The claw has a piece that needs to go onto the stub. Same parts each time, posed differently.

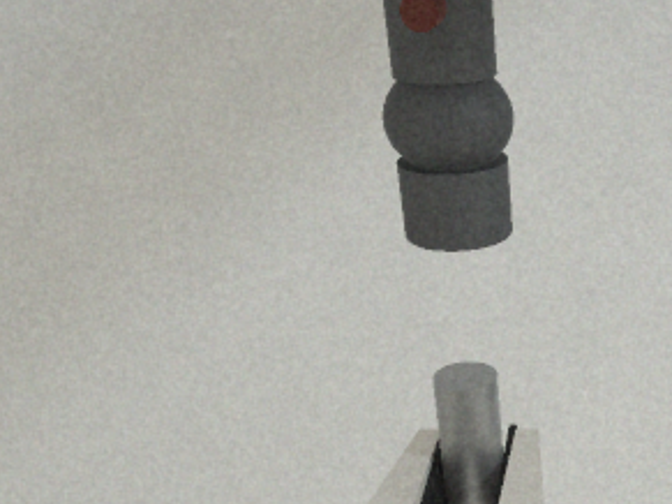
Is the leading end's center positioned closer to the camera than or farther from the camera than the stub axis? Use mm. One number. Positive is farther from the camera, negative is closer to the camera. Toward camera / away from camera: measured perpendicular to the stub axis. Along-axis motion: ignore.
3.3

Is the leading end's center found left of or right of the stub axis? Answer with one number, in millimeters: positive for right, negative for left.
1.2

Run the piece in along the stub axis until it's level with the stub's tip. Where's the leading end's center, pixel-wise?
(471, 366)

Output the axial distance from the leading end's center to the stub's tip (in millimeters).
22.3 mm

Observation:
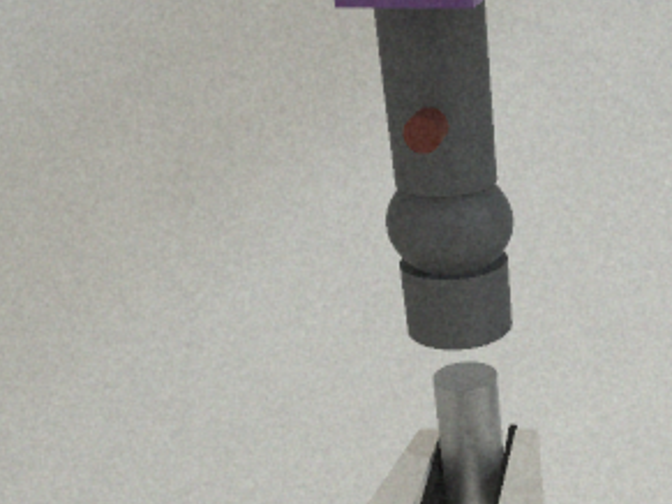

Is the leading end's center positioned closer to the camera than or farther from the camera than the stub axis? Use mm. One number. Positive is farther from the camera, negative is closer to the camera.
0.0

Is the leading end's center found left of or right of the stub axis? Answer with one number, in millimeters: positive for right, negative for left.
0.0

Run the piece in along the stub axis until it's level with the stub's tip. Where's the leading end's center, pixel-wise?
(465, 376)

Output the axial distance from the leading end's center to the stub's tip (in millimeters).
8.3 mm

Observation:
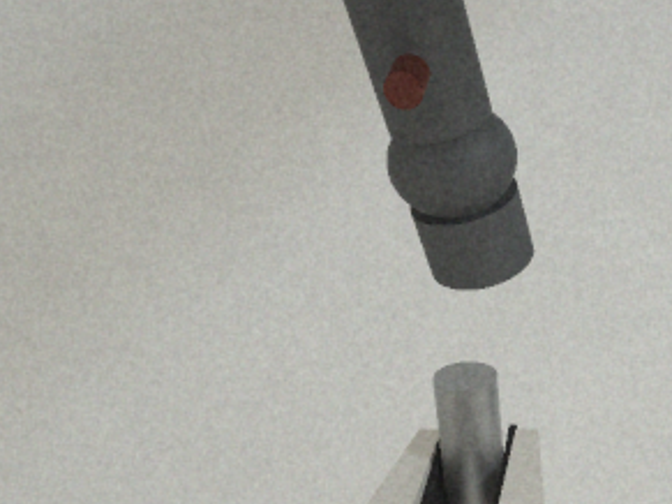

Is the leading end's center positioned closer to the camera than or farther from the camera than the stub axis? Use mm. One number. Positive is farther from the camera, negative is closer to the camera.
2.7

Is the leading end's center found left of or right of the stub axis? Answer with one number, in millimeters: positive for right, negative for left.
4.4

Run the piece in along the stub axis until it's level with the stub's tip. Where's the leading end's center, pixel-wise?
(491, 366)

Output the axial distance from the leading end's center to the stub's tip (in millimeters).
18.0 mm

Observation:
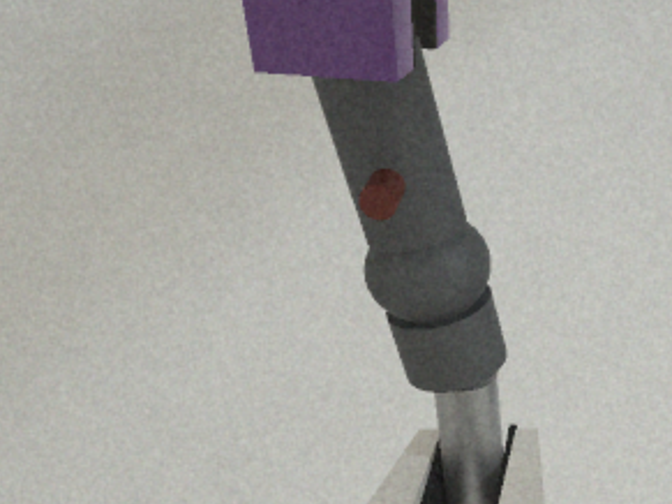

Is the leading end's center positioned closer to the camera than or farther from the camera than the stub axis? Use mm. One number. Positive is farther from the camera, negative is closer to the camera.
-1.2

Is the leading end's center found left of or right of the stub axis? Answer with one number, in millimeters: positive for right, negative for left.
-1.0

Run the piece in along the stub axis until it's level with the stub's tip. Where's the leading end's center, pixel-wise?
(459, 380)

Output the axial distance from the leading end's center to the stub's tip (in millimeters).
2.8 mm
